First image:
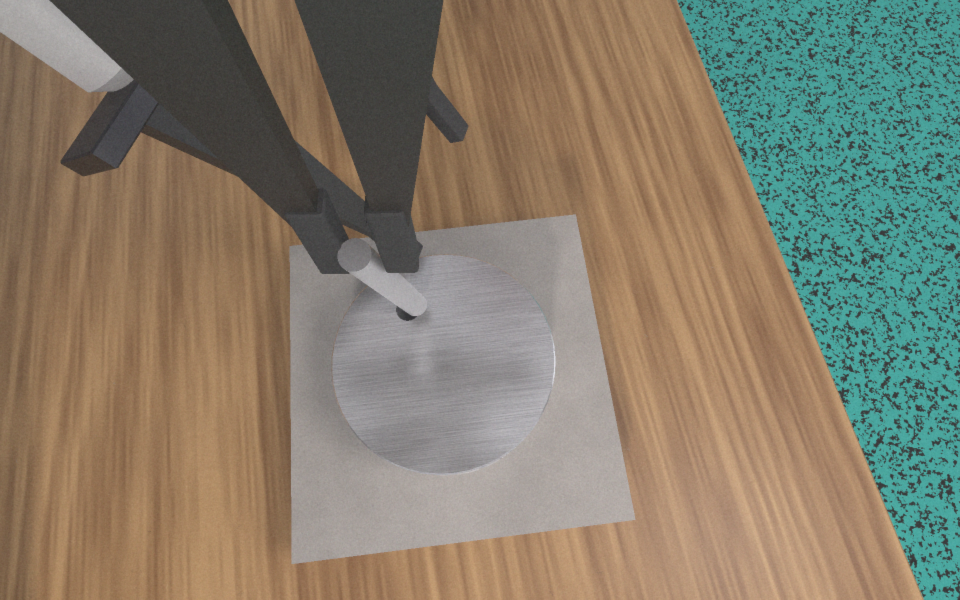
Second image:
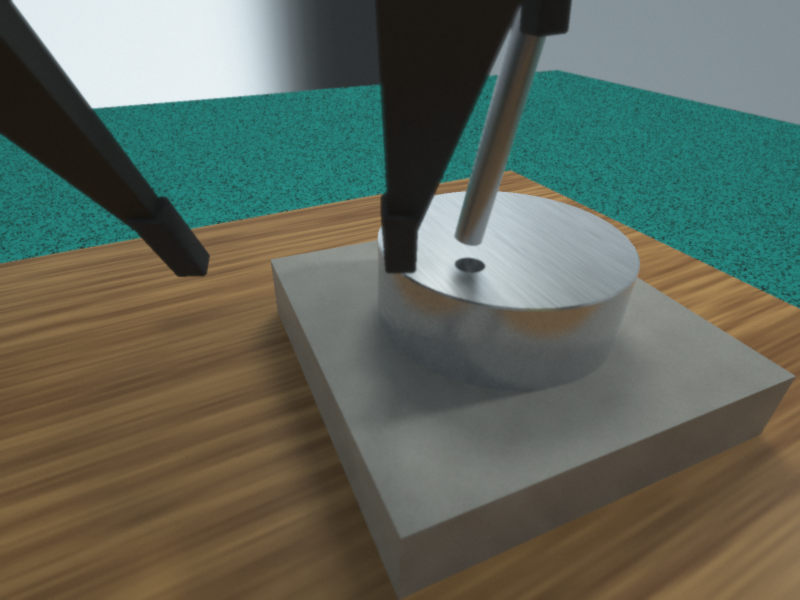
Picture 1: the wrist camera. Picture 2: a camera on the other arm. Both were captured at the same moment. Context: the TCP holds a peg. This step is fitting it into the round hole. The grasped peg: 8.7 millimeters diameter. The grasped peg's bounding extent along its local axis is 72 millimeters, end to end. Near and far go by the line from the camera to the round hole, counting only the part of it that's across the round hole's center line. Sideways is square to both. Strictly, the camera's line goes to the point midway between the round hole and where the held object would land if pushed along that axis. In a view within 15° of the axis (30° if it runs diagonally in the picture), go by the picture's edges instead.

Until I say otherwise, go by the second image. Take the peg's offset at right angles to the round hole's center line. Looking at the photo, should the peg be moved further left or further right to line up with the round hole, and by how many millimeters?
Further right, 1.4 mm

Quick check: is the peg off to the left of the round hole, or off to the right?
It's off to the left.

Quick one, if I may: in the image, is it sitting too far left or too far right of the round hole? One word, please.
left

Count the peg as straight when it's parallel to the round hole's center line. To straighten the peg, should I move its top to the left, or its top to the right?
Top to the left

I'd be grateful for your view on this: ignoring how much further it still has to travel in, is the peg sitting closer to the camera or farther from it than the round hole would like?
farther

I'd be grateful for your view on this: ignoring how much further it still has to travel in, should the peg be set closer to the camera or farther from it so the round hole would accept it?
closer

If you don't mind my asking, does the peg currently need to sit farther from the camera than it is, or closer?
closer
